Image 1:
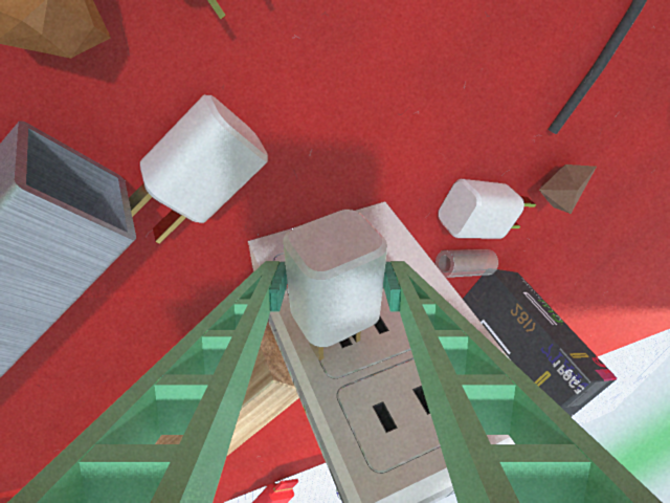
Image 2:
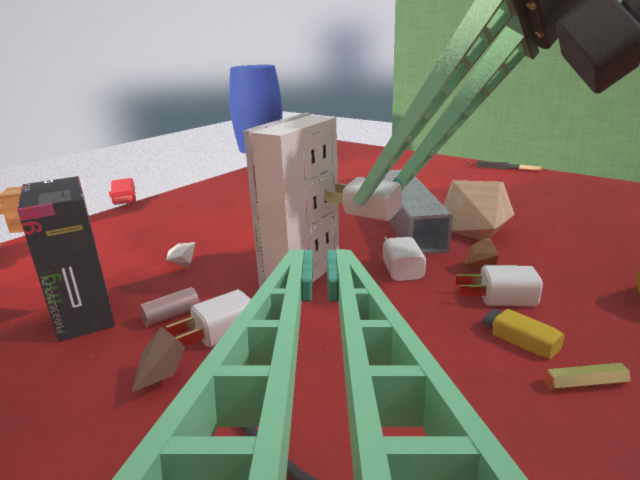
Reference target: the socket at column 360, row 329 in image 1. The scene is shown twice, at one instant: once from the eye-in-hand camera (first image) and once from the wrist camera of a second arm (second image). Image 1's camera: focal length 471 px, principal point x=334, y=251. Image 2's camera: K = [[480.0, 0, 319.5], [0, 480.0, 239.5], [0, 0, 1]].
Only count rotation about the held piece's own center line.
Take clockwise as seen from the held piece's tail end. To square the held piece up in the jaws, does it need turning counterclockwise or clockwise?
clockwise
